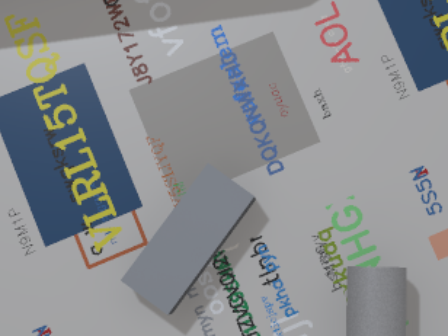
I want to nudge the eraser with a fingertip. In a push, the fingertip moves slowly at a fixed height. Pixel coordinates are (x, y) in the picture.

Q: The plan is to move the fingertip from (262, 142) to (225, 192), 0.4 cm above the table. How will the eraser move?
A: It slides along with almost no turn.
